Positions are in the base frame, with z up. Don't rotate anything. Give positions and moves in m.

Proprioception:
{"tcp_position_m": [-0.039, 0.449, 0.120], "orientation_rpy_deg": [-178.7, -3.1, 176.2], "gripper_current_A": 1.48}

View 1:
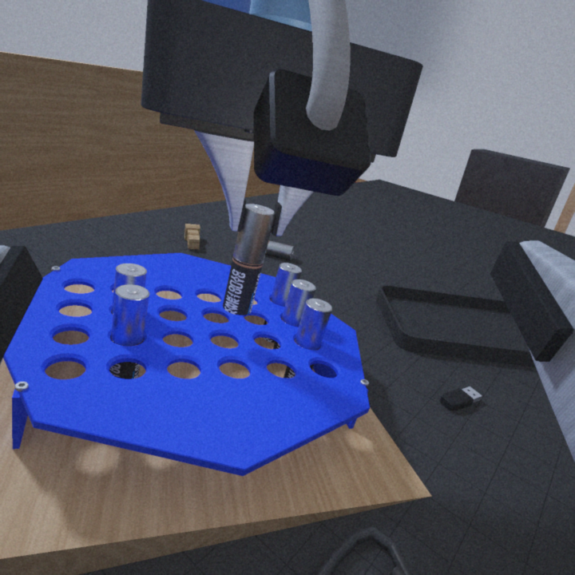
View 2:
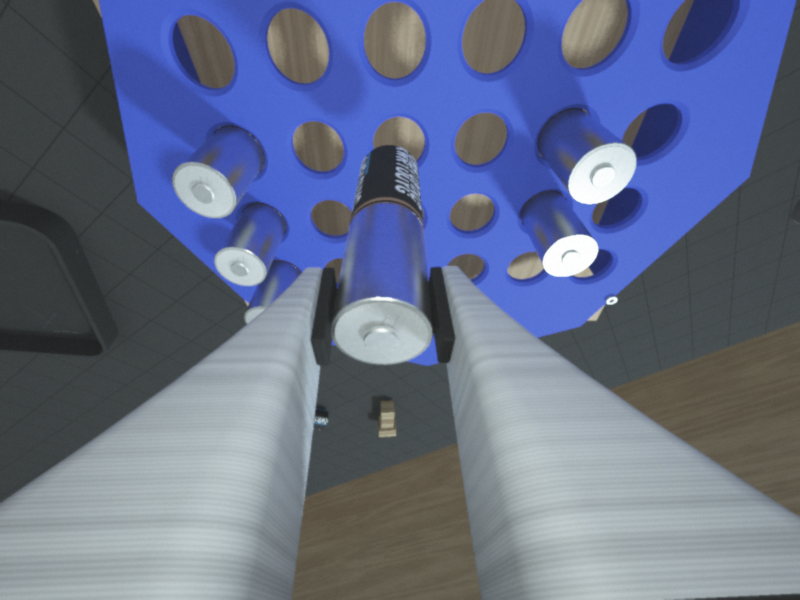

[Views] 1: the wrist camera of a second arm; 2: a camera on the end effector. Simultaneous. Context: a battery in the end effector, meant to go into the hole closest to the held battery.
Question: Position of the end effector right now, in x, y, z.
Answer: [-0.039, 0.449, 0.120]
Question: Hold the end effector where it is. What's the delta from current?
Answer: [0.000, 0.000, 0.000]
